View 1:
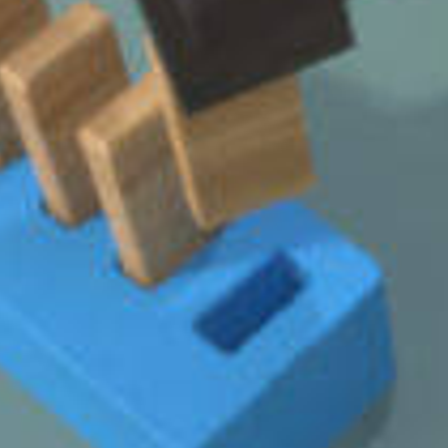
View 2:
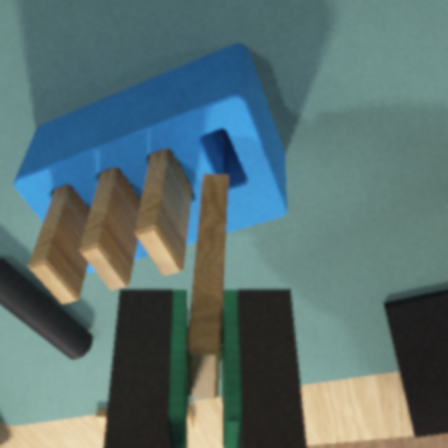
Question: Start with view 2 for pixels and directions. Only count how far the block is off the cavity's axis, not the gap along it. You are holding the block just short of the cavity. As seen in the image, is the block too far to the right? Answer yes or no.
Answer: No

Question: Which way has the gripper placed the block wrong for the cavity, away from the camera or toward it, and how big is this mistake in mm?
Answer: Toward the camera, 3 mm.

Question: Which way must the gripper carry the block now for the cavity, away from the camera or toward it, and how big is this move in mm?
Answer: Away from the camera, 3 mm.

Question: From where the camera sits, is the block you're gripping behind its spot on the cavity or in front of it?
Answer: In front

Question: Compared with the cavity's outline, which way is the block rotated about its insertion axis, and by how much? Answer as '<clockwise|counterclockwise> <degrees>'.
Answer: clockwise 24

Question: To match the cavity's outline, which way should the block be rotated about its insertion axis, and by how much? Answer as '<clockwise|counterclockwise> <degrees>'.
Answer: counterclockwise 24

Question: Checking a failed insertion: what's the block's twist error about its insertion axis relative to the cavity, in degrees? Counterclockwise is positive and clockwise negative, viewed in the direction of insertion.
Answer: -24°
